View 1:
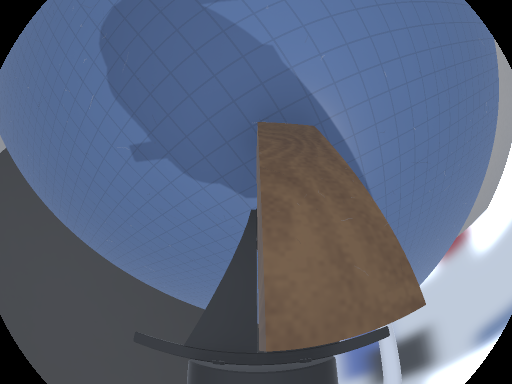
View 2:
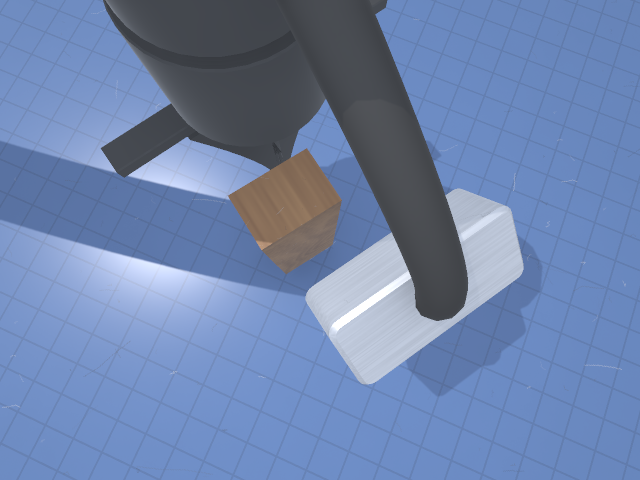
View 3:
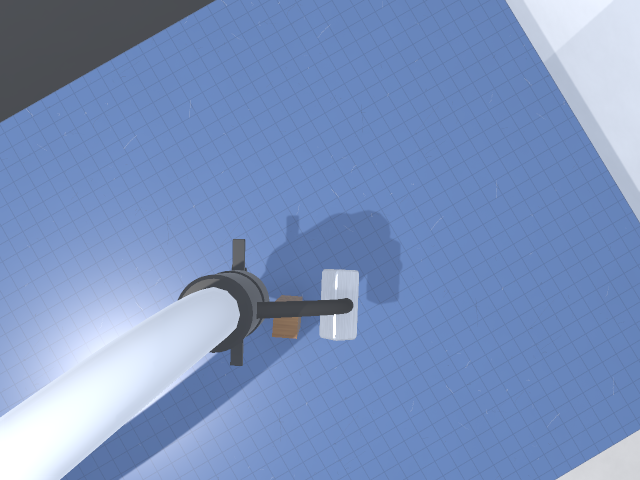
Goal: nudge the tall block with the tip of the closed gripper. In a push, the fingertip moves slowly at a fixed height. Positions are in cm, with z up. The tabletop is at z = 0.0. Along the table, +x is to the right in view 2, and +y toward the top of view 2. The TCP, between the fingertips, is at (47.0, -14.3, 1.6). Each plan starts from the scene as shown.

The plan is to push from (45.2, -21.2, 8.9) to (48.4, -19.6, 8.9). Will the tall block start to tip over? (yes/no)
yes

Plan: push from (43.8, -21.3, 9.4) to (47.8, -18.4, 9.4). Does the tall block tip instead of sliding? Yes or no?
Yes
